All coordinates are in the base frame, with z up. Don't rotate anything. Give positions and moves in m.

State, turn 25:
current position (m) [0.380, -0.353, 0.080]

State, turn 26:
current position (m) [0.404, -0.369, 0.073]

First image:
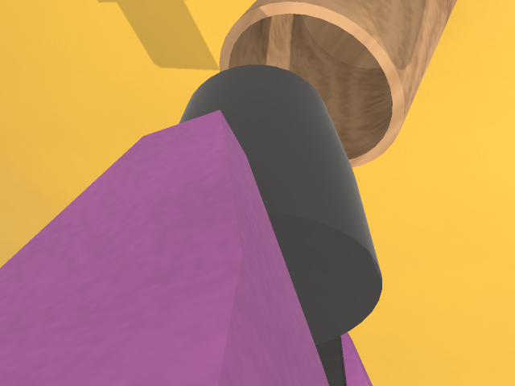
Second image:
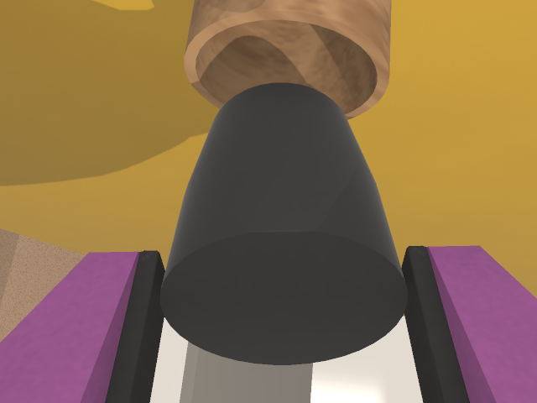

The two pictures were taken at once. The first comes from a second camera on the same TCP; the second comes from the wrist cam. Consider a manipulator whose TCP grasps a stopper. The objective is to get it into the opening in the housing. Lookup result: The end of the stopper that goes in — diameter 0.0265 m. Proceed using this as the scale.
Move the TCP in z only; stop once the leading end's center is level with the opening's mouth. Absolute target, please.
[0.404, -0.369, 0.065]
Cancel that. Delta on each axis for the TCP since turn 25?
[0.024, -0.016, -0.007]
